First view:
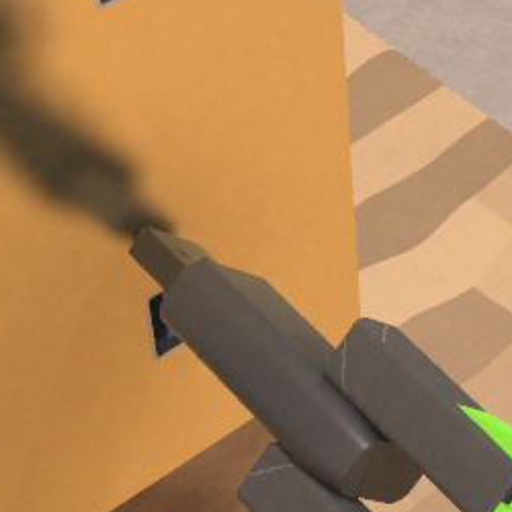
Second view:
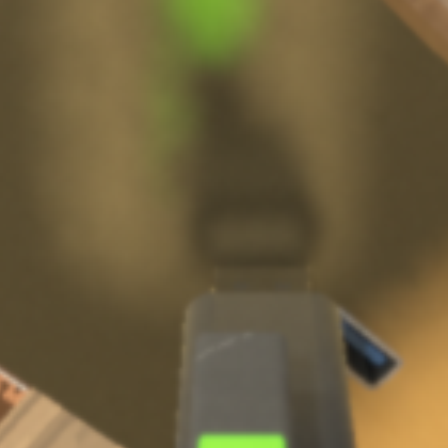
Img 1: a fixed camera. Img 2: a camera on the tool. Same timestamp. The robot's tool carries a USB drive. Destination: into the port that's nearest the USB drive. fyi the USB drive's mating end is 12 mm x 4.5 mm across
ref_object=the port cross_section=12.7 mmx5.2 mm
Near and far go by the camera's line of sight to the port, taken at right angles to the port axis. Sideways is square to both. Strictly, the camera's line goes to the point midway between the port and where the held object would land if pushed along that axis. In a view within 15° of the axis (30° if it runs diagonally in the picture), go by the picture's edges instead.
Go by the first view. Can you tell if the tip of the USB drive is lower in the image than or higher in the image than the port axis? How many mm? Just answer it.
6.9 mm higher
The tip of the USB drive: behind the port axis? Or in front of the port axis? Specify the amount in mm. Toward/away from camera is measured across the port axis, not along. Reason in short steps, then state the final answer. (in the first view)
The first view: leading end at (163, 247), port at (167, 320)
The second view: leading end at (261, 281), port at (353, 349)
Let g be the gap along the axis, d the offset away from the first view's camera, and s the offset downward in the first view
s ≈ -6.9 mm
In the first view it looks -7.4 mm out along the axis: 0.82 g + 0.58 d + 0.01 s = -7.4
In the second view it looks -9.7 mm across the axis (right is positive): 0.86 d - 0.51 s = -9.7
Solving: g = 1.9 mm, d = -15.4 mm
Answer: 15.4 mm in front
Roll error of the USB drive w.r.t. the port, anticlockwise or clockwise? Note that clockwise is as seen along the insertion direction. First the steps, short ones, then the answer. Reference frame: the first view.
Across its leading end, its midline runs from (154, 260) to (172, 234)
Matched to the port, that would run from (149, 255) to (176, 239)
So it's rolled about 42° anticlockwise
Answer: anticlockwise
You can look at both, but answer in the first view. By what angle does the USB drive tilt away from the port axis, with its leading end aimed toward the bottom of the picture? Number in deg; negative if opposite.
-2
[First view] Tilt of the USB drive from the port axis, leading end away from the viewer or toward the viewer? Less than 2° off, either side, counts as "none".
none
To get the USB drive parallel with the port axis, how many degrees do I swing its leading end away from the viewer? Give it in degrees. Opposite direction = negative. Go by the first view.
-1
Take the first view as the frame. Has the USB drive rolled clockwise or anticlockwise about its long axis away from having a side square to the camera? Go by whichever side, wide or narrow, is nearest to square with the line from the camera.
anticlockwise
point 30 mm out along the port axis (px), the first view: (296, 446)
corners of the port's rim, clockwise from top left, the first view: (147, 299), (177, 281), (186, 340), (157, 358)
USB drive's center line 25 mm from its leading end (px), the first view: (268, 354)
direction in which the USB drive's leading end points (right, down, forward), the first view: [-0.61, -0.52, 0.60]
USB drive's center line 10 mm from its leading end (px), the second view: (262, 319)
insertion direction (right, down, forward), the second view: [-0.03, -0.59, 0.81]
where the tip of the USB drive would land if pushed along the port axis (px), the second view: (260, 274)
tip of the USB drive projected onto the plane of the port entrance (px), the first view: (154, 239)
